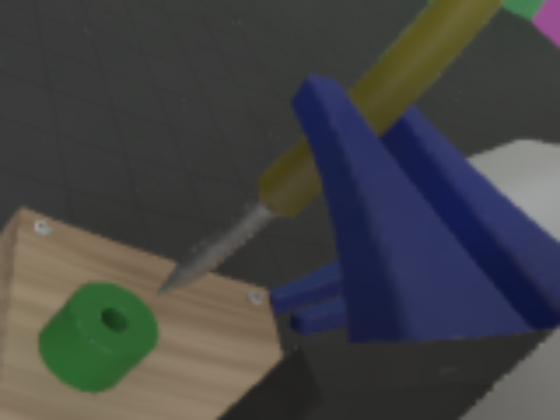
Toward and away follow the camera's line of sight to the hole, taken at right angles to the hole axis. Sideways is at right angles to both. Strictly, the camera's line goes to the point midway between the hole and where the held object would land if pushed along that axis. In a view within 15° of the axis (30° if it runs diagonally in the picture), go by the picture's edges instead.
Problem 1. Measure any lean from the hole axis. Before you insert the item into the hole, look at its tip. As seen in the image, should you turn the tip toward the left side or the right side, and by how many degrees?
The right side, 9 degrees

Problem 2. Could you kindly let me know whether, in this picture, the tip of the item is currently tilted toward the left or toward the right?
The tip is tilted toward the left.

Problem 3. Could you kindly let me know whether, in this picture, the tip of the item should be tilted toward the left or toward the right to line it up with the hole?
The tip should be tilted toward the right.

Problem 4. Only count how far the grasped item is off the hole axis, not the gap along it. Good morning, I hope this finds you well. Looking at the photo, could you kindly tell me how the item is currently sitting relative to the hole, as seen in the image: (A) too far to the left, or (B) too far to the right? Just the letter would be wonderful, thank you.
B

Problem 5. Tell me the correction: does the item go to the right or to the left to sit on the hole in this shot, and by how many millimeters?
To the left, 2.7 millimeters
